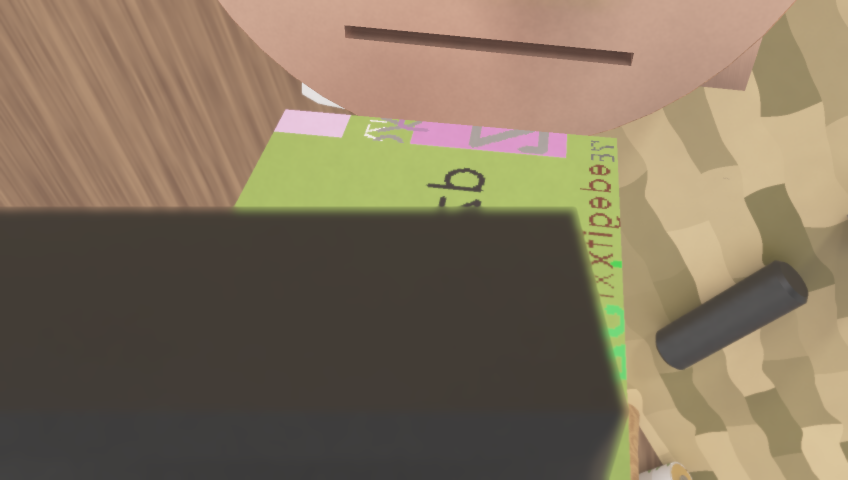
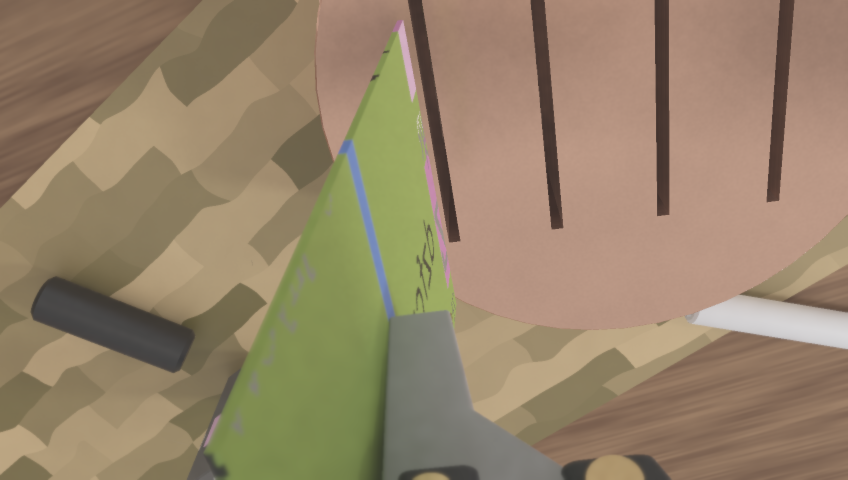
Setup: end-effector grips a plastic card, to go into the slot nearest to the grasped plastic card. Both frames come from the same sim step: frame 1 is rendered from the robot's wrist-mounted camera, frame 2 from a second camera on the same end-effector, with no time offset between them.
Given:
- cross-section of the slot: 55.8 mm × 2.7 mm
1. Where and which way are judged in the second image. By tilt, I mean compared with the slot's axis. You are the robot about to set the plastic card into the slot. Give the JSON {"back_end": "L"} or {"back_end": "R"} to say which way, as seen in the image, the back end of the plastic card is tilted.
{"back_end": "L"}
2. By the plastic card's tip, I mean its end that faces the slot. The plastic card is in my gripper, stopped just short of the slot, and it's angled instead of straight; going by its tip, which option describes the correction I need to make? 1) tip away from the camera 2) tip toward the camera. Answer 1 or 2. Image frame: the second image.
1
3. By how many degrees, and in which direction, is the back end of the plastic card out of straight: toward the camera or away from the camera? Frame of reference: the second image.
3°, away from the camera
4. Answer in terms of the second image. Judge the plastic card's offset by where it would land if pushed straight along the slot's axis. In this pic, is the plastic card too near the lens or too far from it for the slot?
Too near
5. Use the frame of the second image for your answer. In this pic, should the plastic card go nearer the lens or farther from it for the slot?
Farther
